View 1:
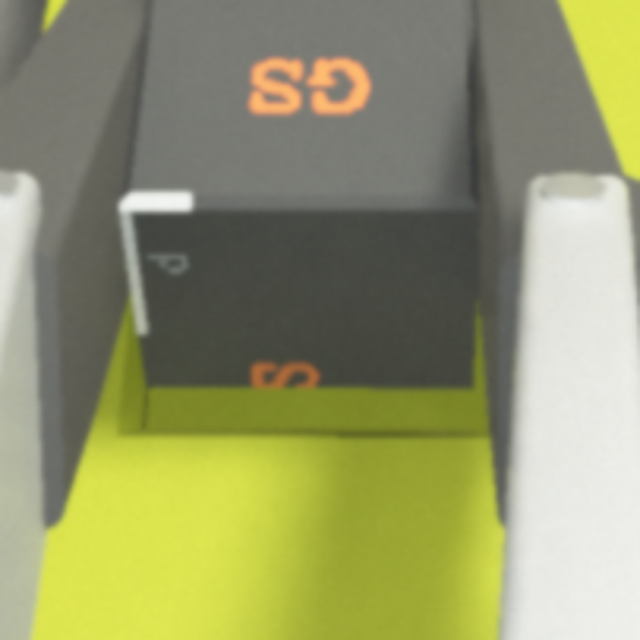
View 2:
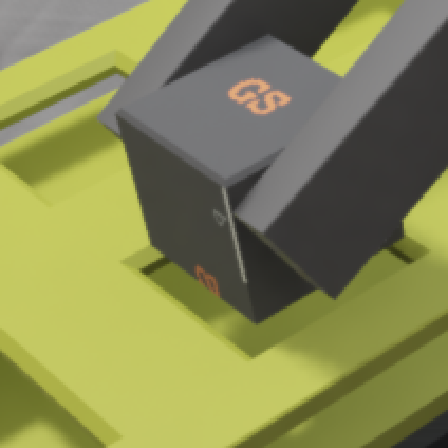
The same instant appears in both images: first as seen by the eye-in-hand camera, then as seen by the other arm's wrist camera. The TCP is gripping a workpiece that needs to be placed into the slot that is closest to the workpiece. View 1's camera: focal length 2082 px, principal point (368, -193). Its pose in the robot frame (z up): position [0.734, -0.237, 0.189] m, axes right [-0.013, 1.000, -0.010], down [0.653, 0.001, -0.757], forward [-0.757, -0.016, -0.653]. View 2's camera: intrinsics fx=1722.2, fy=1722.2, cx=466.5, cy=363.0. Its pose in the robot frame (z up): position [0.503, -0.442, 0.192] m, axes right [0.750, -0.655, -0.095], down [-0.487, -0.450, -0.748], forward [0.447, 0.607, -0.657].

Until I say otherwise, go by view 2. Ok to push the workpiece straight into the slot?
Yes. It's lined up and straight, so slide it straight in.
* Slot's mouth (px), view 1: (325, 269)
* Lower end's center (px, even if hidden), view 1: (315, 259)
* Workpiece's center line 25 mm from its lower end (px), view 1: (306, 82)
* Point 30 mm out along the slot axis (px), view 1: (317, 57)
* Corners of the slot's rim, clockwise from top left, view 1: (170, 138), (489, 139), (500, 418), (140, 416)
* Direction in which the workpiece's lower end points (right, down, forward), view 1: [0.01, 0.76, 0.65]
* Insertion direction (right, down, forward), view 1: [0.01, 0.76, 0.65]
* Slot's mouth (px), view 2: (273, 256)
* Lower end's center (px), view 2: (277, 245)
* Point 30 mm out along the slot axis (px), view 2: (240, 98)
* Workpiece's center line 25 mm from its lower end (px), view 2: (250, 113)
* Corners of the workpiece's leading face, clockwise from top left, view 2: (158, 249), (294, 173), (398, 241), (258, 324)
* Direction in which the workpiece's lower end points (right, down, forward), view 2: [0.09, 0.75, 0.66]
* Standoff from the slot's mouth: 0.0024 m
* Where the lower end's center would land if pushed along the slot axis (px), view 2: (280, 257)
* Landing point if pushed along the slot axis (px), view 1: (315, 275)
